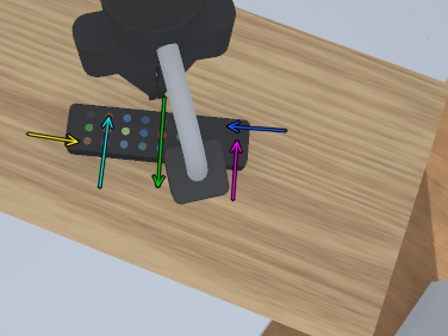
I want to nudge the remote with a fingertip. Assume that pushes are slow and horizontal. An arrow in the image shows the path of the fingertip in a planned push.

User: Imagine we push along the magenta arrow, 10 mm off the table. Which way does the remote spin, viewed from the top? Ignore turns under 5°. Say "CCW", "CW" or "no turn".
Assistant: CCW
